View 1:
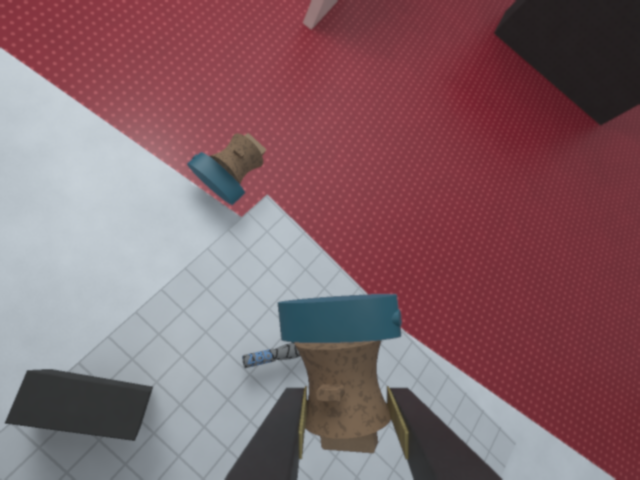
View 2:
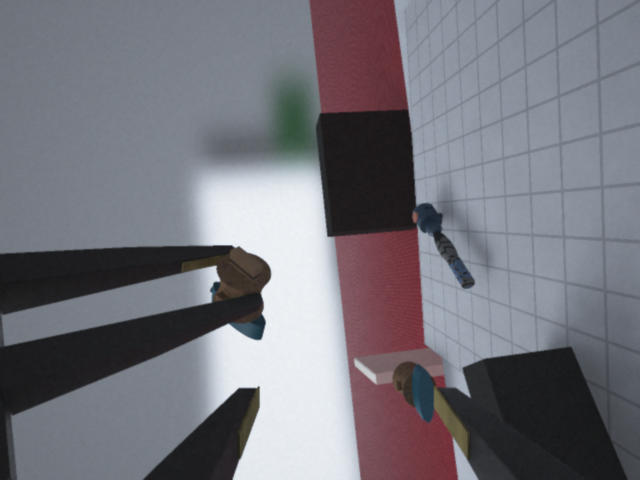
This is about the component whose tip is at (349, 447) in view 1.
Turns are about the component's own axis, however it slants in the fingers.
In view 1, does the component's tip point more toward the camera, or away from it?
Away
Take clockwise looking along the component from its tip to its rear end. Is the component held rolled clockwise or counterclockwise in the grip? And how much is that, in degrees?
19.3° counterclockwise
